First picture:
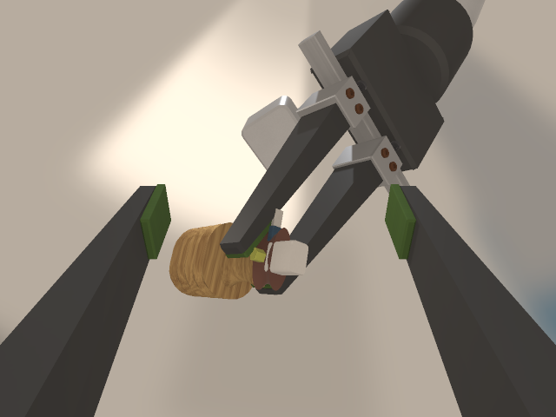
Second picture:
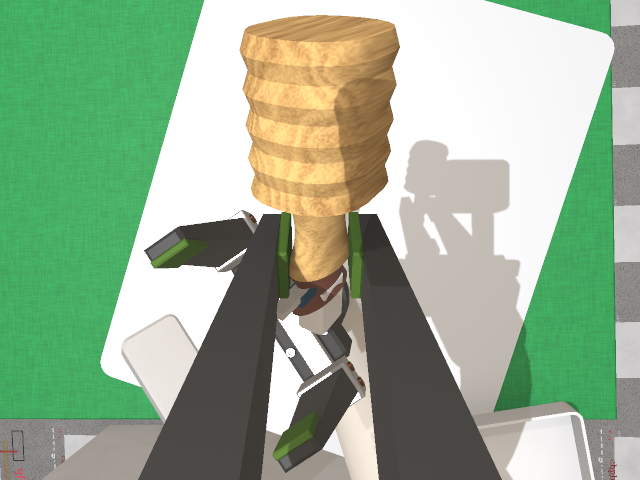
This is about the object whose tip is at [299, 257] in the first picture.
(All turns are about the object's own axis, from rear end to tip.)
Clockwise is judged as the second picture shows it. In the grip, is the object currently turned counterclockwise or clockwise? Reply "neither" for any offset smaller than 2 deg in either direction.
Clockwise

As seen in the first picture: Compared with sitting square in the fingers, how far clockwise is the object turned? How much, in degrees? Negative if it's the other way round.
-31
